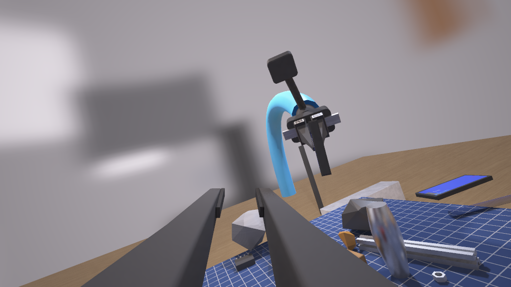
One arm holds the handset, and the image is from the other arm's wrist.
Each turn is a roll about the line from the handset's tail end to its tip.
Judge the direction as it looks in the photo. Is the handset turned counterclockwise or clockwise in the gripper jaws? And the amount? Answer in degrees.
Clockwise, 4 degrees
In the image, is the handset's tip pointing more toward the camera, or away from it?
Toward
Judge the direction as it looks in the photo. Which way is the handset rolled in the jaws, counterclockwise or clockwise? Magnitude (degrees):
Clockwise, 4 degrees
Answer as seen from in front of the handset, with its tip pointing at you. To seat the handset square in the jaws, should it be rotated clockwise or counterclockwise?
Counterclockwise
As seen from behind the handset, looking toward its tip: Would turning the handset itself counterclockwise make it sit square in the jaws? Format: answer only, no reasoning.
No
